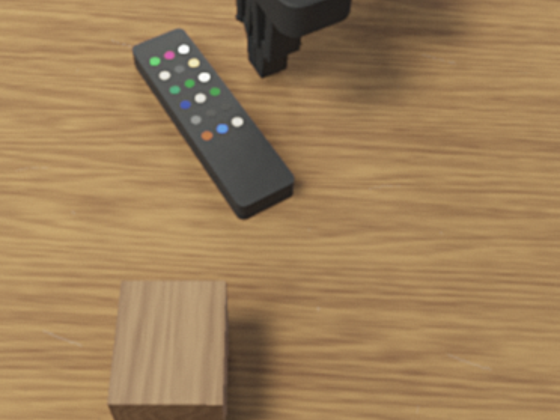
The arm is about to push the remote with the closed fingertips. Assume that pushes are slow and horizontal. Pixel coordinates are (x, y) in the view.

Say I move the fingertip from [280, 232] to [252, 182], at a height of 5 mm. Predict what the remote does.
It slides along with almost no turn.
